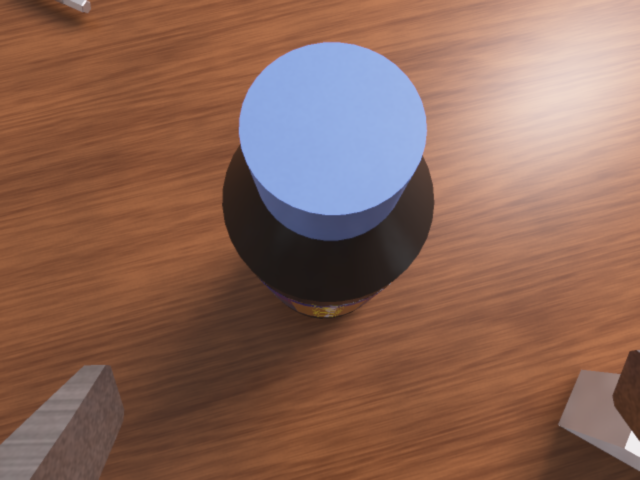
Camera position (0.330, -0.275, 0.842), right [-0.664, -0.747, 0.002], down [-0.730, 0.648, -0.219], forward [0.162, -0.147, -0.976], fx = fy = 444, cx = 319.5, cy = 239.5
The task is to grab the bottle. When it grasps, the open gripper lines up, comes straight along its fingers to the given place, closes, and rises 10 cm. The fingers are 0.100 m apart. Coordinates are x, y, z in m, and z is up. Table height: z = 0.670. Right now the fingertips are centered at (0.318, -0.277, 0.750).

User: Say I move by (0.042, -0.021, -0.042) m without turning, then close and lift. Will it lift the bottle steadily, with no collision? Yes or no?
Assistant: Yes

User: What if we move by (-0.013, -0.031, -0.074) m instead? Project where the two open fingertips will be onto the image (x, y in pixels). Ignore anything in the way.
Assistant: (296, 335) and (568, 328)

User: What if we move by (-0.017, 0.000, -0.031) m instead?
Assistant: (209, 427) and (593, 416)
